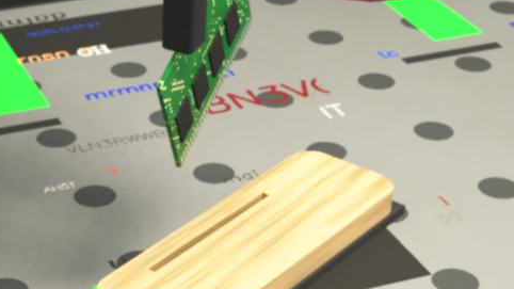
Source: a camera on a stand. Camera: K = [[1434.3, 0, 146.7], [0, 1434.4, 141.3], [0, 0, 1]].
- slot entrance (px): (211, 229)
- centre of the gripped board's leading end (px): (215, 92)
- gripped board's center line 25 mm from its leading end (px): (205, 45)
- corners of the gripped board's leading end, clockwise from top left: (246, 23), (250, 24), (182, 165), (177, 164)
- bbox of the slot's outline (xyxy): [147, 191, 269, 271]
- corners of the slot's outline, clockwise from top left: (147, 268), (262, 191), (269, 194), (154, 271)
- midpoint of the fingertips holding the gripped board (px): (220, 10)
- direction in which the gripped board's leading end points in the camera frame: [0.16, 0.58, 0.80]
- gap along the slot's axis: 55.3 mm
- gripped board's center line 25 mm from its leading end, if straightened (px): (217, 25)
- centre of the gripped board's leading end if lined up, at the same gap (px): (214, 92)
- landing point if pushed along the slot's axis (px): (212, 229)
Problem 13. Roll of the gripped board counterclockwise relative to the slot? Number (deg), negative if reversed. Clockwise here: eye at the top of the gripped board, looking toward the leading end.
14.4
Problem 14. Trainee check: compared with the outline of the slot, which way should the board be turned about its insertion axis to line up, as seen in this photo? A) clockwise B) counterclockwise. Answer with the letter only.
A
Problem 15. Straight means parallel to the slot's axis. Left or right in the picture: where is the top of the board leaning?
Left
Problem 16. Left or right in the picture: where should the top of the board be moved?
Right
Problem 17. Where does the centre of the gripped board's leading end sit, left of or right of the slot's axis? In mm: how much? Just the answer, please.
right, 0.3 mm
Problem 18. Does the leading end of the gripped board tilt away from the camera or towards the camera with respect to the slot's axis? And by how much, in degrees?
away, 25.3°
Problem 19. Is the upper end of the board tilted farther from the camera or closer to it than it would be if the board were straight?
closer
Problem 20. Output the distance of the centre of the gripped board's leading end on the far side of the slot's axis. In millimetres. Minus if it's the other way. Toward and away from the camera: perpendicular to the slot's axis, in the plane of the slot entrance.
0.4
